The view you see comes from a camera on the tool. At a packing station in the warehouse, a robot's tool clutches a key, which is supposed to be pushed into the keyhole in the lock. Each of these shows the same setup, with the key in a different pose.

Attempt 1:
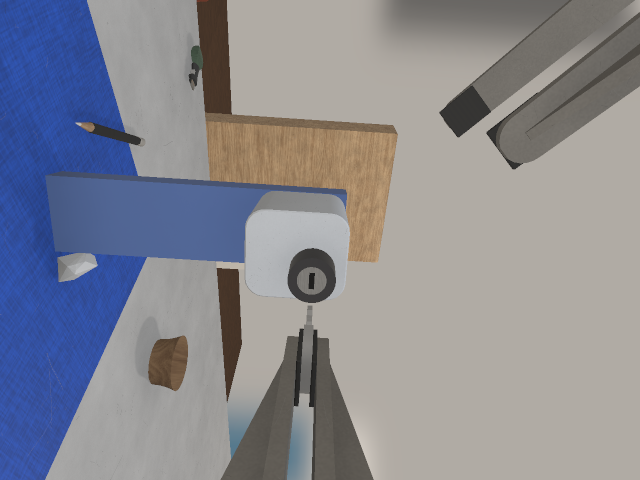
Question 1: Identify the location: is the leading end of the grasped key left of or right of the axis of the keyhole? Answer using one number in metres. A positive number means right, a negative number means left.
0.000
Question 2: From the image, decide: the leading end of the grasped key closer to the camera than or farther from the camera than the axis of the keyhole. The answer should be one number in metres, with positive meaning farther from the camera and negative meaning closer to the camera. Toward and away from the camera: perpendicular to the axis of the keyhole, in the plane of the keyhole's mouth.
0.000
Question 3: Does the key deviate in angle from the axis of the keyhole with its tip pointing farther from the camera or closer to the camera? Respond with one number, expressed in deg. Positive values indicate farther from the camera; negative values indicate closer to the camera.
0
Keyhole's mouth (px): [311, 281]
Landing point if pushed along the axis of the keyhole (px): [311, 281]
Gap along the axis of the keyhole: 0.027 m

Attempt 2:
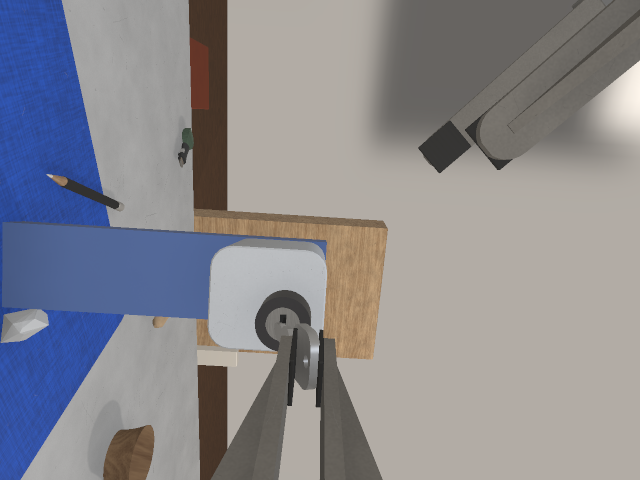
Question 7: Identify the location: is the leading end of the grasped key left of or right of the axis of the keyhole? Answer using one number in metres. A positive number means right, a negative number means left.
-0.002
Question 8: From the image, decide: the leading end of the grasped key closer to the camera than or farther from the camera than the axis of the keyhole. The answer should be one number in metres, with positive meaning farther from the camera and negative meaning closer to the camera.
+0.001
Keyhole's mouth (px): [282, 324]
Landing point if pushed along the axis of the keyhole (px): [277, 325]
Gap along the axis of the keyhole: 0.001 m

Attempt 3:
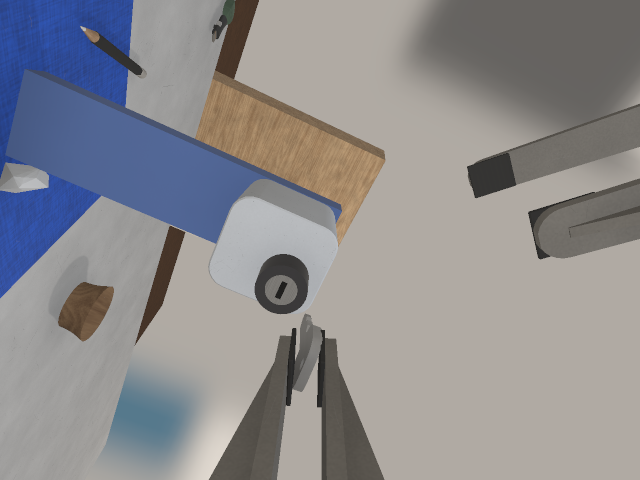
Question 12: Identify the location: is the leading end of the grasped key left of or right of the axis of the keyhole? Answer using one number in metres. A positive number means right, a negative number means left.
+0.012
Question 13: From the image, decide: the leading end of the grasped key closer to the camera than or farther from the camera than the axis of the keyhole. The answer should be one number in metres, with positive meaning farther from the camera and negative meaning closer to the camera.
+0.005
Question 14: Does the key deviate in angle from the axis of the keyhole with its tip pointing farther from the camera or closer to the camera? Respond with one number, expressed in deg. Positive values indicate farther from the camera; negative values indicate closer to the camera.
+7
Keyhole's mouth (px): [281, 290]
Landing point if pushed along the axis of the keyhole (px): [307, 305]
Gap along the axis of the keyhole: 0.010 m

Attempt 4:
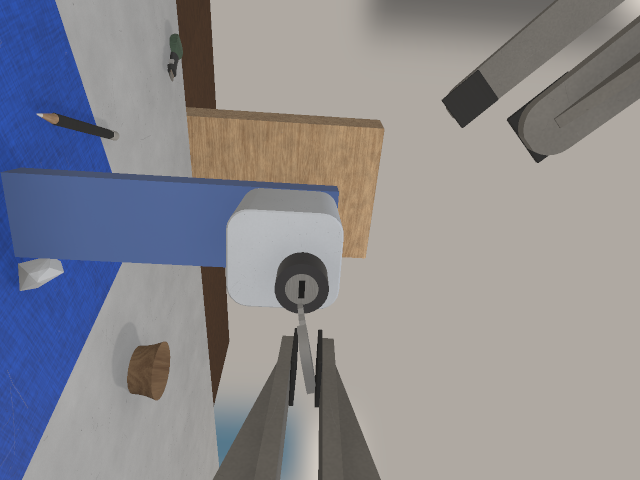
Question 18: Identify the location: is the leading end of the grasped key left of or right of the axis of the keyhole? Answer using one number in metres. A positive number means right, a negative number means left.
0.000
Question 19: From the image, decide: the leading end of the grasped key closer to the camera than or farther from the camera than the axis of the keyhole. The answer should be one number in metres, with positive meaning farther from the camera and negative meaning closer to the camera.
+0.004
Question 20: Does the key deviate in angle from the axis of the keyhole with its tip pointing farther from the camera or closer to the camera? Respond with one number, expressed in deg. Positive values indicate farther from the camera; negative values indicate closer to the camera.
-1
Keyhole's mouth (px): [301, 289]
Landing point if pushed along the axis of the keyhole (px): [300, 297]
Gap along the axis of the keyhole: 0.007 m

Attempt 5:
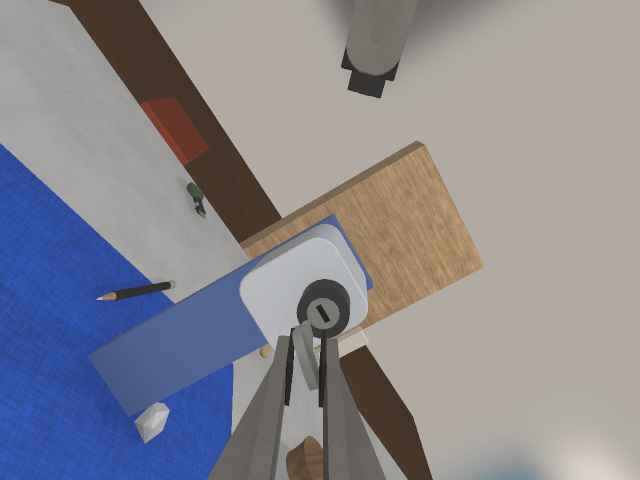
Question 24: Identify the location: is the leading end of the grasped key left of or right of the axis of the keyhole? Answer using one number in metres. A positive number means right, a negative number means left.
-0.005
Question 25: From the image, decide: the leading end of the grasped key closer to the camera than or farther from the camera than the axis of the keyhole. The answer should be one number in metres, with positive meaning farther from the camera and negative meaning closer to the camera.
+0.002
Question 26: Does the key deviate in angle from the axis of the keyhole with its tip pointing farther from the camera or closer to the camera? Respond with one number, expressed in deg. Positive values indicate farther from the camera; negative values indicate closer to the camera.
+5
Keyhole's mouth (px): [323, 313]
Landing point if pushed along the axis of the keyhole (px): [309, 315]
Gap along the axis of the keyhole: 0.009 m

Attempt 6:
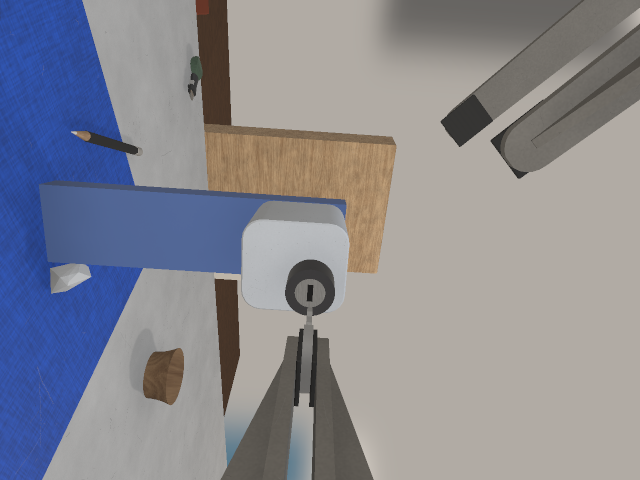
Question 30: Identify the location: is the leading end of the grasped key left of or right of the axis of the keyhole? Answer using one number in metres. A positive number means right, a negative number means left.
0.000
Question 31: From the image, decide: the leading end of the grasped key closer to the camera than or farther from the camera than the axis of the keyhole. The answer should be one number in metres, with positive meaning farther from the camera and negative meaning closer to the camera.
-0.002
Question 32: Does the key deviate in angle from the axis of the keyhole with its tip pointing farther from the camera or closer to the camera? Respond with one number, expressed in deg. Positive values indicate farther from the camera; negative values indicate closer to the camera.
0
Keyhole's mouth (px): [310, 293]
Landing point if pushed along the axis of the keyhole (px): [311, 289]
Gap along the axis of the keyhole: 0.020 m

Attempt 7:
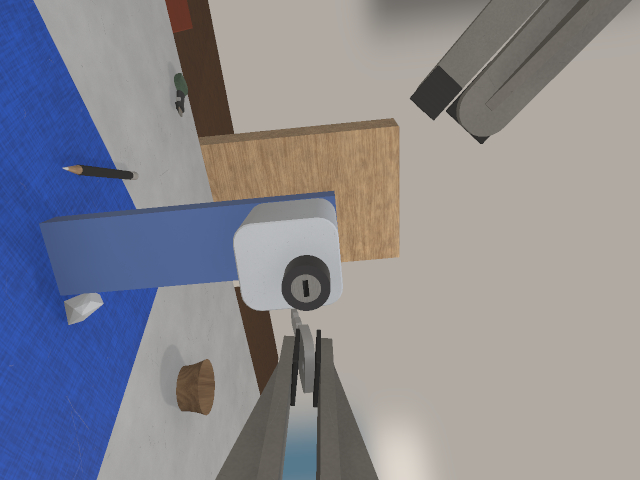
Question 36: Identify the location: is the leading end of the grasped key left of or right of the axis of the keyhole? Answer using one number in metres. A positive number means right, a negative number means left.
-0.004
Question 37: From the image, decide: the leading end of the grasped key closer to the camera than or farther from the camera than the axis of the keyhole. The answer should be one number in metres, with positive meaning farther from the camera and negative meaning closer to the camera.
0.000
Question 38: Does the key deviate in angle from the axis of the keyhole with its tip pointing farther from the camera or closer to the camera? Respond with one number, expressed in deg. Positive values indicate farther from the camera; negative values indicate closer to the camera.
+3
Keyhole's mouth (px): [305, 288]
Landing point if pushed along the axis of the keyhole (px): [296, 287]
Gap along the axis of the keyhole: 0.024 m

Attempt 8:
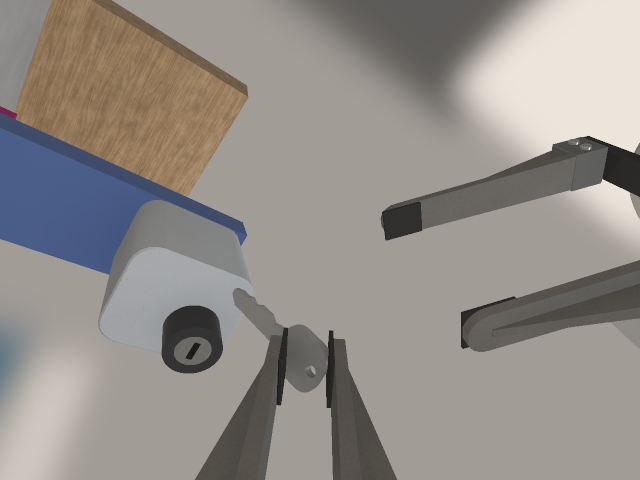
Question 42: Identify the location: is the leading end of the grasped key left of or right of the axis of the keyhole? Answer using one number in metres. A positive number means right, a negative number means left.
+0.018
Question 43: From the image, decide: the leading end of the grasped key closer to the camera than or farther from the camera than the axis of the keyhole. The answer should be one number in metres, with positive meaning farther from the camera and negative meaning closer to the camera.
-0.025
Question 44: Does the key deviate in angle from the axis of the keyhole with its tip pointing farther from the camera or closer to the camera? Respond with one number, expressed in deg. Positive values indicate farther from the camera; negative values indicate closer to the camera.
-19
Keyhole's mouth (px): [193, 351]
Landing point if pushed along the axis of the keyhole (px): [235, 288]
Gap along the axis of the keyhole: 0.001 m
